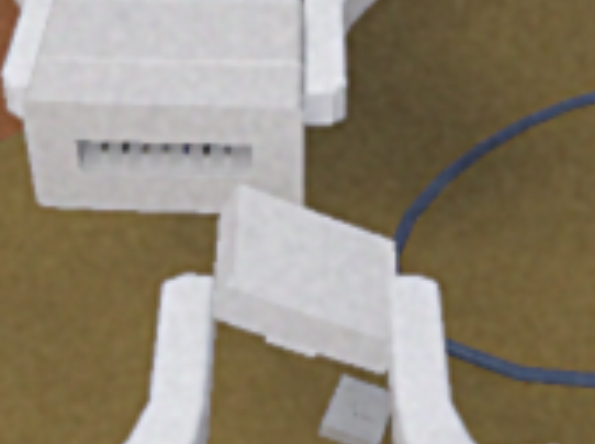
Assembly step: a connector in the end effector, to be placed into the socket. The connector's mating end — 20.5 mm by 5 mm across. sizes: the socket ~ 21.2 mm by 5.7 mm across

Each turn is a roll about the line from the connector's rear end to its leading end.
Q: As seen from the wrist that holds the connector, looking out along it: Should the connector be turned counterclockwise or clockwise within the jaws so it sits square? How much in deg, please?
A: Counterclockwise, 29 degrees

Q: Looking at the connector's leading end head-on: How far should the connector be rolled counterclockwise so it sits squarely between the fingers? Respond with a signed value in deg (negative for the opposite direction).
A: -29
